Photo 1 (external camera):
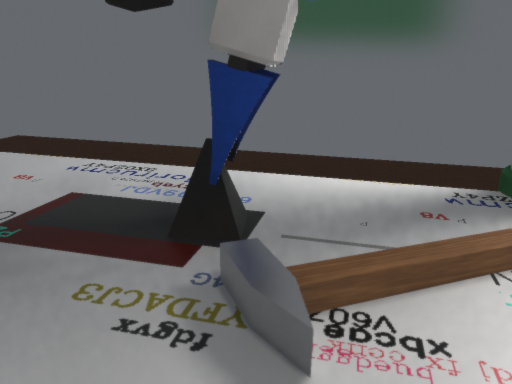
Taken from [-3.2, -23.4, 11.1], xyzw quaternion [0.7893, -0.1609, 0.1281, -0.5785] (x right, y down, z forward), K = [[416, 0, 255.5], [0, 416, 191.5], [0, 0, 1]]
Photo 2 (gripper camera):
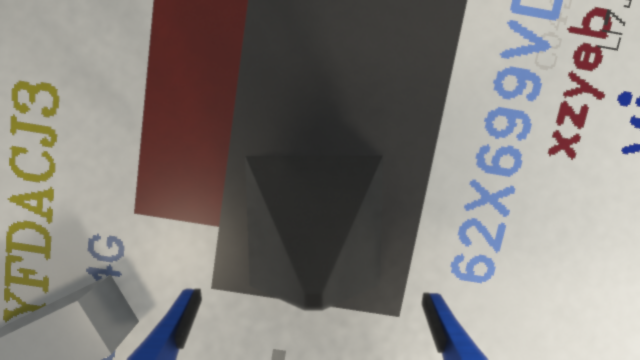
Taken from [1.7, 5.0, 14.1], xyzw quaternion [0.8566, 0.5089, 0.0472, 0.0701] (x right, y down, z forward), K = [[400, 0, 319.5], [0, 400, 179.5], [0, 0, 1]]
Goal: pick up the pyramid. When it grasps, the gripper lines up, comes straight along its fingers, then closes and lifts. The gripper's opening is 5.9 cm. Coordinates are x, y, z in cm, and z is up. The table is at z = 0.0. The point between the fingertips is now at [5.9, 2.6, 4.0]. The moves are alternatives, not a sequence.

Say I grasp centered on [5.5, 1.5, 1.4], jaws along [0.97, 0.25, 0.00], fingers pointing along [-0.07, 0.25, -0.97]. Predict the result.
It slips out as the fingers close.

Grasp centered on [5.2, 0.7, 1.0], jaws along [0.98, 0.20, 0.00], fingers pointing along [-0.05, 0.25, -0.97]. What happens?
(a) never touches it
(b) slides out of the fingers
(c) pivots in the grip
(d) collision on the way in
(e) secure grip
b

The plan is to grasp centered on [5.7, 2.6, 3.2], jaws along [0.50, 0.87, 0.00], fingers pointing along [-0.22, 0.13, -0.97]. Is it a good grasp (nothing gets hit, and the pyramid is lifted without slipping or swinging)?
Yes
